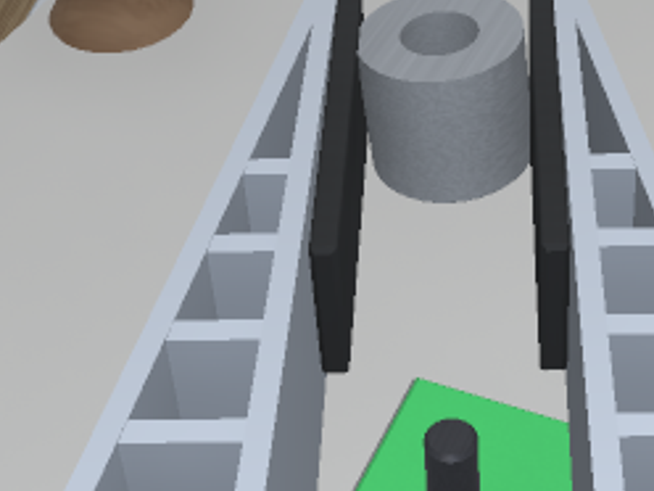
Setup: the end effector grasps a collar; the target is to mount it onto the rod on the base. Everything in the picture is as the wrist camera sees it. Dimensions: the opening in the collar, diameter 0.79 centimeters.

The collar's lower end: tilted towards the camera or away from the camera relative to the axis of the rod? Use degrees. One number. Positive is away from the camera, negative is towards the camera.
-4

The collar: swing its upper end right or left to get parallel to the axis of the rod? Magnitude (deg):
right, 4 degrees

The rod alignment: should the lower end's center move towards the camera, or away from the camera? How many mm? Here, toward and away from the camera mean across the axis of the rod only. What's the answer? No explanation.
towards, 1.6 mm

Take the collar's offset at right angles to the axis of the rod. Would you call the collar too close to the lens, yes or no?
No
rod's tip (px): [450, 437]
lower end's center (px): [453, 153]
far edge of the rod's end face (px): [450, 419]
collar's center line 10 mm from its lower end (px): [444, 73]
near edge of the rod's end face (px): [451, 455]
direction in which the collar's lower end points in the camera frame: [0.08, 0.84, 0.54]
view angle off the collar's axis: 53 degrees
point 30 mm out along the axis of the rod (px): [443, 256]
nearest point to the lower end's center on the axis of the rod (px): [439, 164]
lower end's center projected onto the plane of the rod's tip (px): [462, 425]
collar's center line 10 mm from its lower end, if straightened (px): [450, 77]
